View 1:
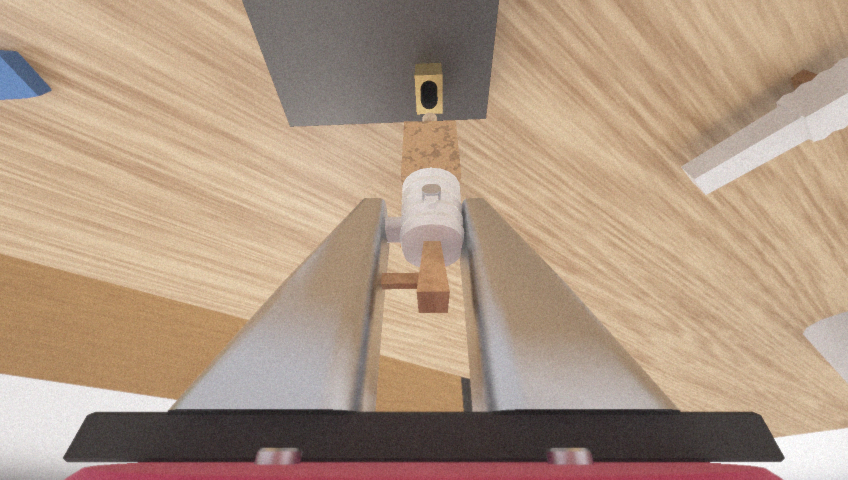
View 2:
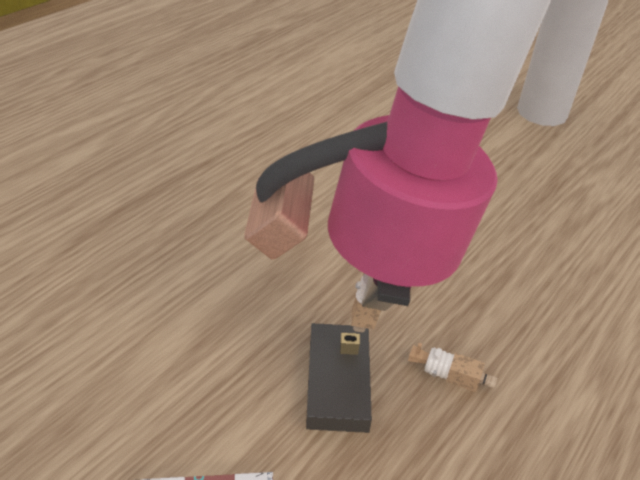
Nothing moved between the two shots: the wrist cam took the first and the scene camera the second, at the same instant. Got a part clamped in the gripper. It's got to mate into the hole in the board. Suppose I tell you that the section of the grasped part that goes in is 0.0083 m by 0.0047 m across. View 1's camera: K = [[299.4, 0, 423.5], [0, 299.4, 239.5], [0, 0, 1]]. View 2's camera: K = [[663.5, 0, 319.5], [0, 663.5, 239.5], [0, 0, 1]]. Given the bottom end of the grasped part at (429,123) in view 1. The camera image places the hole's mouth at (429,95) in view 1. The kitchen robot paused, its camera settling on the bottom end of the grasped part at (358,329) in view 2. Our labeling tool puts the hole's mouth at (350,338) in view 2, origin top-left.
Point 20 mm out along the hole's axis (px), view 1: (429,122)
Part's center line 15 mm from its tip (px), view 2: (364,315)
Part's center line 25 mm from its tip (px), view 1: (430,176)
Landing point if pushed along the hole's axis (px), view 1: (429,110)
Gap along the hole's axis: 10.2 mm
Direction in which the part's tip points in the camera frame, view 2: [-0.19, 0.72, 0.66]
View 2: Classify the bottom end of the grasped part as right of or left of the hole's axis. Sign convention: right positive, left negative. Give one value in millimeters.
+5.0
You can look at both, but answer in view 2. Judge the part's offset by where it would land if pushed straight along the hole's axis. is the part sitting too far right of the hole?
yes
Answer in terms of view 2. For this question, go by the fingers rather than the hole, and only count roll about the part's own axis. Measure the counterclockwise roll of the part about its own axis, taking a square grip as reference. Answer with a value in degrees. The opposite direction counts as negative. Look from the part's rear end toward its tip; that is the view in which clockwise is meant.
+1.5
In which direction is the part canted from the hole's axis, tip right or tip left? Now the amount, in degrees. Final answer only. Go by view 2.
8.0° left
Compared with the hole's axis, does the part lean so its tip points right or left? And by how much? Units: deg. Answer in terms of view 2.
8.0° left
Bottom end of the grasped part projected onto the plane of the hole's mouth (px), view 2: (357,338)
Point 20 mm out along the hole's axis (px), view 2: (352,319)
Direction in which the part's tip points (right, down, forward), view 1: [0.00, -0.81, 0.58]
